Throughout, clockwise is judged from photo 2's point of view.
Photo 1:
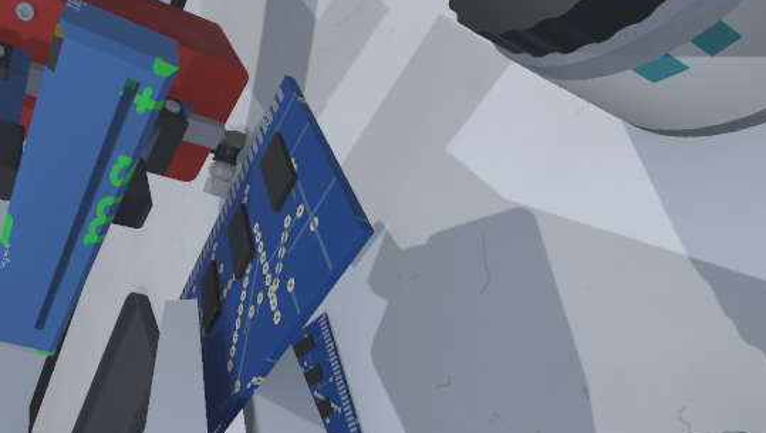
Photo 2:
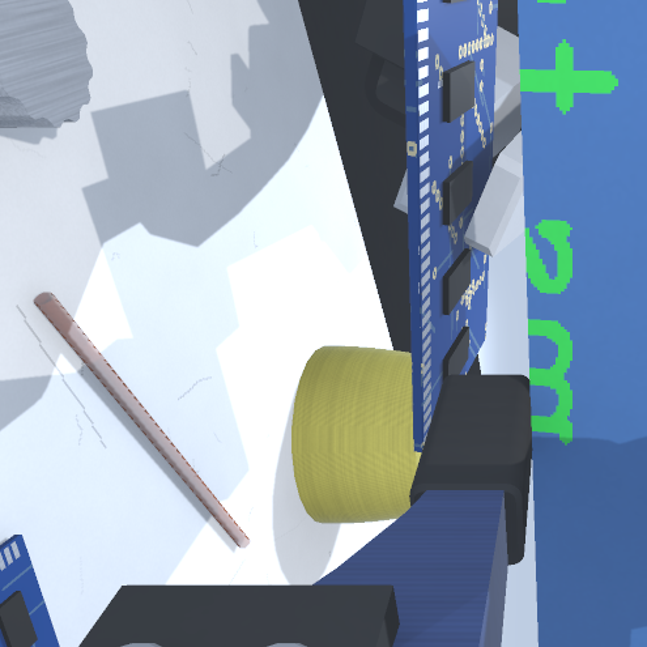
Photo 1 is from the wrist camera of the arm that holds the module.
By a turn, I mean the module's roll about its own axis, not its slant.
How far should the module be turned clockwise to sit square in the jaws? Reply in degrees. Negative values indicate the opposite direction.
21

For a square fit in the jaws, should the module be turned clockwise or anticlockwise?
clockwise
